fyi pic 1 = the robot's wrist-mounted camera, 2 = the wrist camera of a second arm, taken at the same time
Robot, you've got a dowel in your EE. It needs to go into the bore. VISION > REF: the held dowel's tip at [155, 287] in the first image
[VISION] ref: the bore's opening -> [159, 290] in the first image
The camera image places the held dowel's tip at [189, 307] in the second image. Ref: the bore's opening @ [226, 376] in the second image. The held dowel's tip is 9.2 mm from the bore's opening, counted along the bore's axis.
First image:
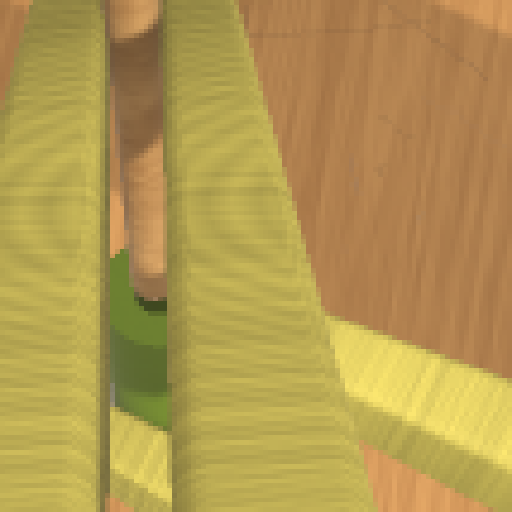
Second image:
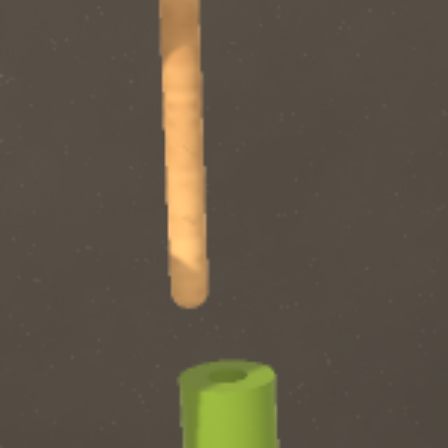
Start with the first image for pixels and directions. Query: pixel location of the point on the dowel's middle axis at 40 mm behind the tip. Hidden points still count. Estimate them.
[135, 47]
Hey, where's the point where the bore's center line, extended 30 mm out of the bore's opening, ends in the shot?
[146, 134]
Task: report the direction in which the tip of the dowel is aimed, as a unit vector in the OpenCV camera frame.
[0.05, 0.60, 0.80]
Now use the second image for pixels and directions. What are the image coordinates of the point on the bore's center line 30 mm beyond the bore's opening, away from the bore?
[212, 122]
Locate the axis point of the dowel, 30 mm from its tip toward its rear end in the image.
[180, 40]
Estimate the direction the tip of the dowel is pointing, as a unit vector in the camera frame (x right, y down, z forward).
[0.02, 0.94, 0.34]
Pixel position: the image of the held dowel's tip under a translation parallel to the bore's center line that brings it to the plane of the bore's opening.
[194, 382]
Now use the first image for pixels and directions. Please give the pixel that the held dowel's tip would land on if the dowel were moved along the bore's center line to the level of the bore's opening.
[159, 330]
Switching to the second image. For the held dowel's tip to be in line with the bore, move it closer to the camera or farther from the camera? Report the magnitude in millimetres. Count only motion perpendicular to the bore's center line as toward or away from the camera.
farther, 1.6 mm
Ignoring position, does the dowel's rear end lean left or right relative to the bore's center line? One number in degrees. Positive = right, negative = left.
1.5
